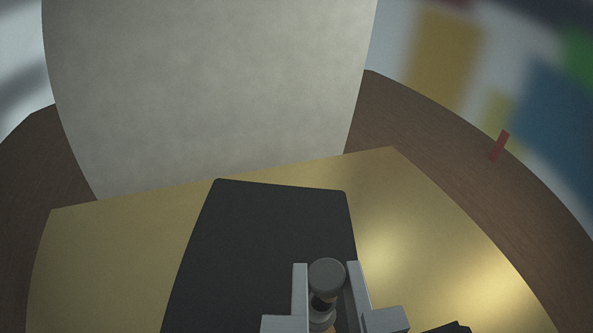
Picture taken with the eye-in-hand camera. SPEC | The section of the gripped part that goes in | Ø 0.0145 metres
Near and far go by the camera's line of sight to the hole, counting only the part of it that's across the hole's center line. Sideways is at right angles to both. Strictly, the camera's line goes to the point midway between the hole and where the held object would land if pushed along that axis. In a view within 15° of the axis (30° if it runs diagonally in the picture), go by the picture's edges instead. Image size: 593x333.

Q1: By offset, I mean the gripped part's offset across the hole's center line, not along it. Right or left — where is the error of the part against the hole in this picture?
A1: Right
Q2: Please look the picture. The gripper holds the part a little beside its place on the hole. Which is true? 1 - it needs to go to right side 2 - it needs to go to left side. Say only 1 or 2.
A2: 2
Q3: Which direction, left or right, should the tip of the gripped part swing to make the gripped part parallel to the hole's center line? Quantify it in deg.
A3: left, 7 degrees
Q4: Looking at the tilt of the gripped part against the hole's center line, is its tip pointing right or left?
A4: right
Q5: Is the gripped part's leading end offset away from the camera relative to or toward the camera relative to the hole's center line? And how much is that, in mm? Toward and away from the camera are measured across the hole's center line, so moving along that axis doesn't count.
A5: away, 4 mm
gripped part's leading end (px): x=328, y=294
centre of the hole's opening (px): x=321, y=301
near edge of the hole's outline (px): x=318, y=311
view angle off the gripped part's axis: 15 degrees
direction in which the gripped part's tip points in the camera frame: [0.16, 0.76, 0.64]
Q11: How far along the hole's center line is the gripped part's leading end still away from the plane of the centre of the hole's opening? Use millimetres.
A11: Can't tell exactly from nearly end-on: about 3 to 20 mm. A look from the side would settle it.
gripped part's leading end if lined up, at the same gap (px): x=322, y=299
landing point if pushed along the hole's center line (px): x=327, y=297
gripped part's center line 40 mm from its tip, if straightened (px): x=336, y=274
